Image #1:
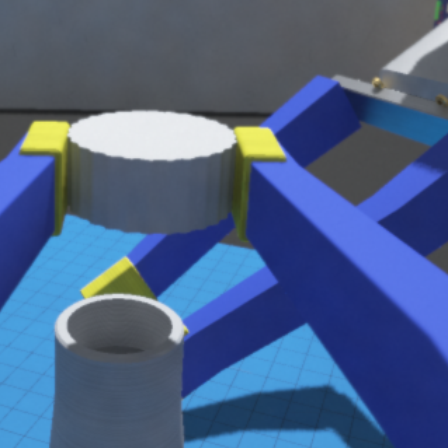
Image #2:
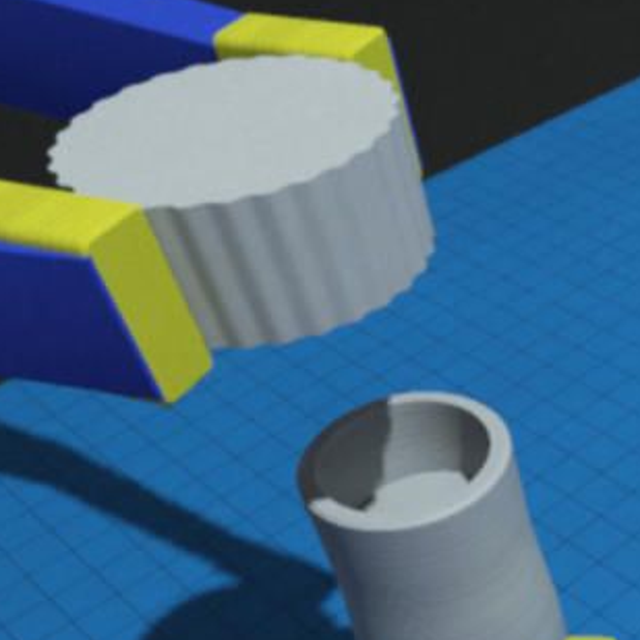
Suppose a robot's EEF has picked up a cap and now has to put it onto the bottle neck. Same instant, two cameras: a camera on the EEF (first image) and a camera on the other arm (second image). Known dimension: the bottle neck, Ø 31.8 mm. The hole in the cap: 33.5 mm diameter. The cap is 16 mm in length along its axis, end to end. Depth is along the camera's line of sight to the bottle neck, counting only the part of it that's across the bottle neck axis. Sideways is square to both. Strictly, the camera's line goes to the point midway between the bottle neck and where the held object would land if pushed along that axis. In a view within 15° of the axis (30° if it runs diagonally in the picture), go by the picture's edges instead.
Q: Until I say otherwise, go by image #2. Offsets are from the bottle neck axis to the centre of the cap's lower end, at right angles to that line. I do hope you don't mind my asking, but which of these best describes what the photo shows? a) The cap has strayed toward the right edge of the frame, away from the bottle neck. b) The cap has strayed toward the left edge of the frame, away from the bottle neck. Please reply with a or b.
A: b
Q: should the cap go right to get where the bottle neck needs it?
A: yes
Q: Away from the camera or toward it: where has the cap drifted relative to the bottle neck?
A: Toward it
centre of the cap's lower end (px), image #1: x=149, y=200
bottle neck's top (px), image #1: x=119, y=324
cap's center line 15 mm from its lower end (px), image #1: x=151, y=138
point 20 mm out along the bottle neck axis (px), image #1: x=121, y=250
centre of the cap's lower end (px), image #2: x=279, y=260
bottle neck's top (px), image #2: x=403, y=454
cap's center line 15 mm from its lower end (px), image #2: x=232, y=135
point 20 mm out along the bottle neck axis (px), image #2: x=364, y=336
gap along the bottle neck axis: 34.1 mm
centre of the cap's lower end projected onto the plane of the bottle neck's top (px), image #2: x=361, y=475
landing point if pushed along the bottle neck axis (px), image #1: x=145, y=332
